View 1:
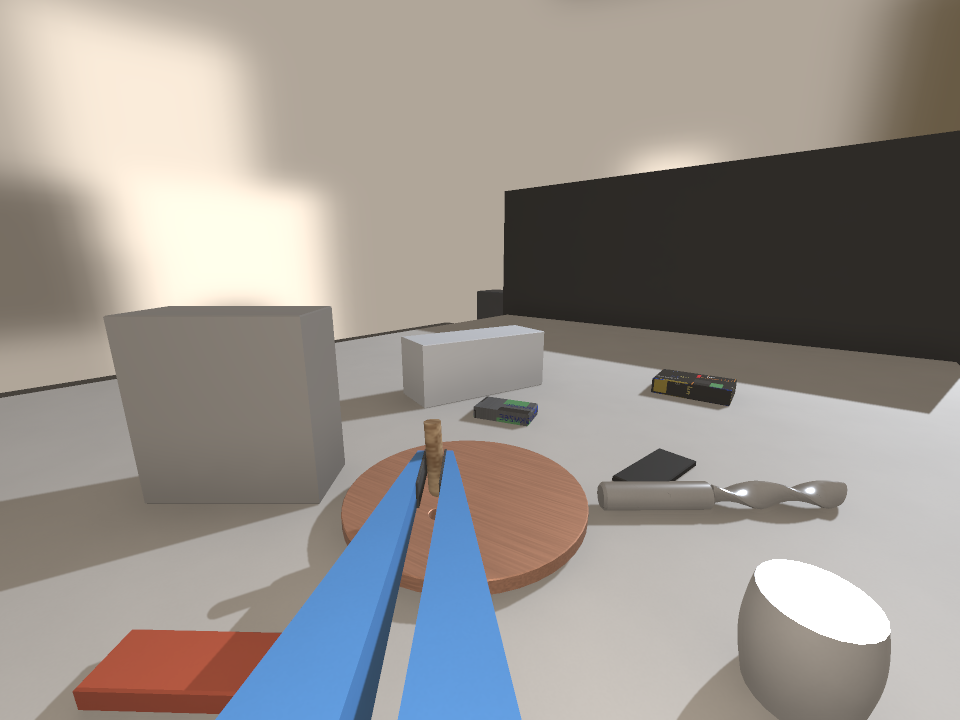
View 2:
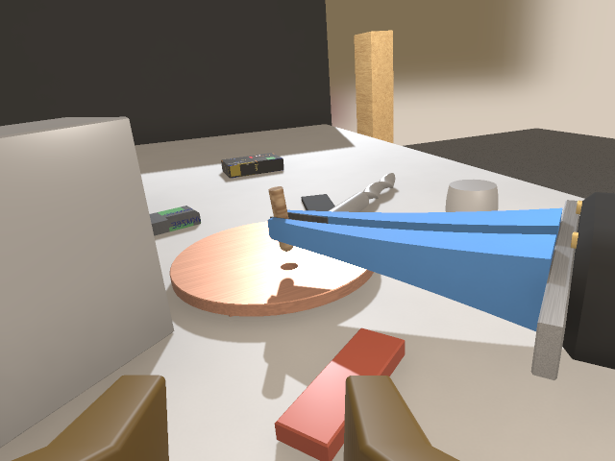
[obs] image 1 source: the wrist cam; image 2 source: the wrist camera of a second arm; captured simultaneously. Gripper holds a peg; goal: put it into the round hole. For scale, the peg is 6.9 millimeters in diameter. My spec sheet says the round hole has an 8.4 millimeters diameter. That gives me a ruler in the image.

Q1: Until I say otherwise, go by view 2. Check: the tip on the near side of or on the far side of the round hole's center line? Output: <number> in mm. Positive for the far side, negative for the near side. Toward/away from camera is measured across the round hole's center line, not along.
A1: 0
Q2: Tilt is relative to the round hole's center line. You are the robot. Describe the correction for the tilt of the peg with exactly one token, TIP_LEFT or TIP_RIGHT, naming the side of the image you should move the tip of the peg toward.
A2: TIP_LEFT
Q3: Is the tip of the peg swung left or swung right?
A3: It's swung right.
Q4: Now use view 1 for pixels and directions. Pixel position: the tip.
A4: (437, 495)
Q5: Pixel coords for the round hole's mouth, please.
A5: (438, 513)
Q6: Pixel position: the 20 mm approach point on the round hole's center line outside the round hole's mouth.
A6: (437, 470)
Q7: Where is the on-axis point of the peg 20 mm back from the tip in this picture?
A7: (434, 450)
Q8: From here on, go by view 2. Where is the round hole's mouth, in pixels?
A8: (289, 266)
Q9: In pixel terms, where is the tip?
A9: (287, 250)
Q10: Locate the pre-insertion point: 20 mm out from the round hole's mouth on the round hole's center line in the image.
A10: (285, 229)
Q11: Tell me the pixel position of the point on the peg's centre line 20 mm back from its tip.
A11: (280, 212)
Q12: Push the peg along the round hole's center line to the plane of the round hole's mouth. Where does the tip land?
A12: (289, 266)
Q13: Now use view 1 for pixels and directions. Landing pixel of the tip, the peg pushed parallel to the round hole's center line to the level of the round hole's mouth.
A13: (437, 514)
